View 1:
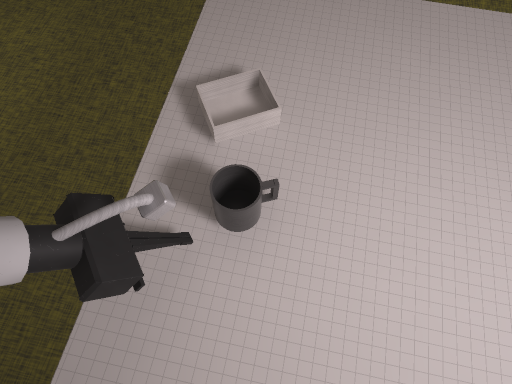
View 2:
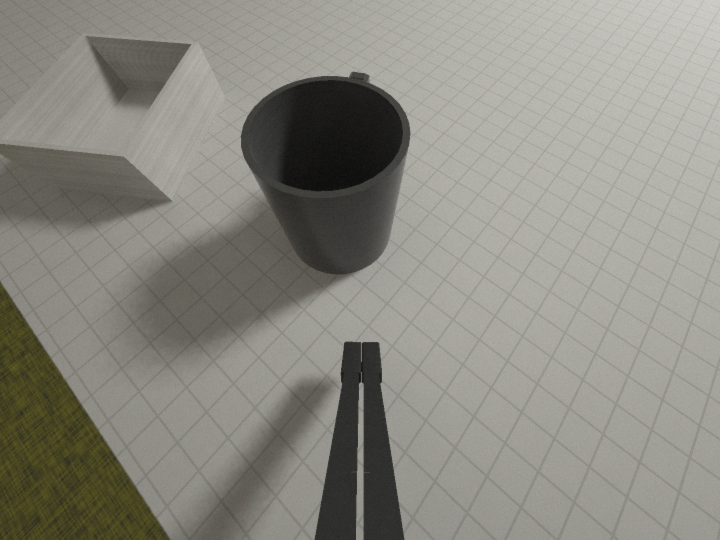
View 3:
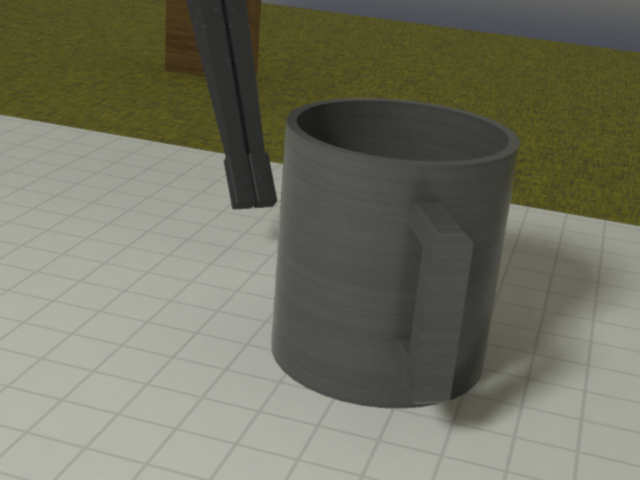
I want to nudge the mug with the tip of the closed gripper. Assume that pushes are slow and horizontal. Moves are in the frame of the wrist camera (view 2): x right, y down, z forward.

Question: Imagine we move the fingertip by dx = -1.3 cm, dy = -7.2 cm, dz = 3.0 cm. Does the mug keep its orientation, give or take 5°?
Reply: Yes.

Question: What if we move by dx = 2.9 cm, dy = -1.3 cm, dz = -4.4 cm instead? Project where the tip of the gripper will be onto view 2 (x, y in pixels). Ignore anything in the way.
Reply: [438, 348]

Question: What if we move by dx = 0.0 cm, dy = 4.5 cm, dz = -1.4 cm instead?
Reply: [361, 445]

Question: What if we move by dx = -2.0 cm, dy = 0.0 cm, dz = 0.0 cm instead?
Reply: [326, 347]

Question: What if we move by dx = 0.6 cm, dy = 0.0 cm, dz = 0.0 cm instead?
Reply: [373, 347]

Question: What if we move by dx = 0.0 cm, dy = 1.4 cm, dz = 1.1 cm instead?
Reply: [361, 364]
